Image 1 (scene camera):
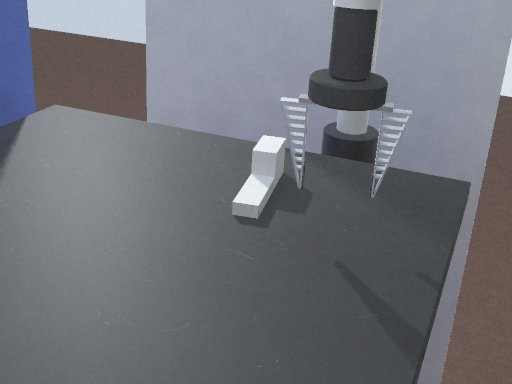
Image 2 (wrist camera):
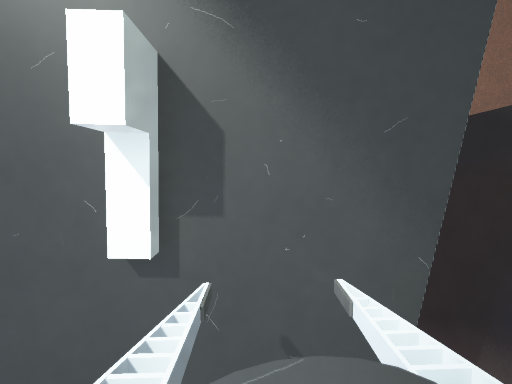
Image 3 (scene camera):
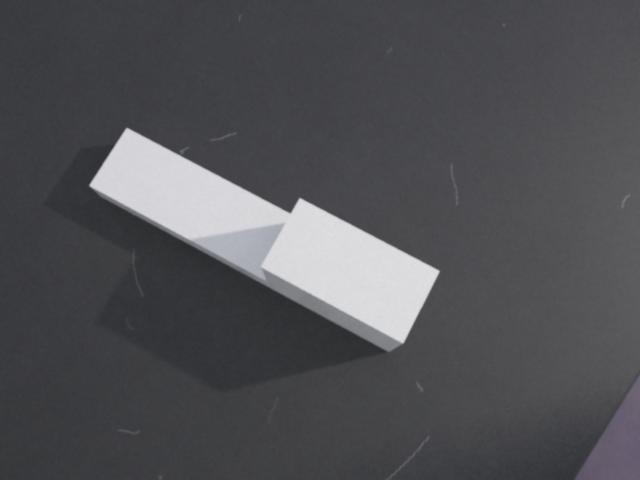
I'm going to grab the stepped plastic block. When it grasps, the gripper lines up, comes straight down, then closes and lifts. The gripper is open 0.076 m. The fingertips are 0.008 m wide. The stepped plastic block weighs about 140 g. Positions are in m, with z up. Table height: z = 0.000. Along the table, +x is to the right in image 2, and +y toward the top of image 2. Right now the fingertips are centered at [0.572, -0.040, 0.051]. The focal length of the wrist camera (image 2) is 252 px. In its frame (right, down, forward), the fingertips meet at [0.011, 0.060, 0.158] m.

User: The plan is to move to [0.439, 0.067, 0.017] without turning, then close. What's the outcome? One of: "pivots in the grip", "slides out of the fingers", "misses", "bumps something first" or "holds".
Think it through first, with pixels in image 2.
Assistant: Open fingertips: [31, 123] and [138, 121]
Their height above the table: 0.017 m
Way in: a finger hits the stepped plastic block at [114, 104].
Answer: bumps something first
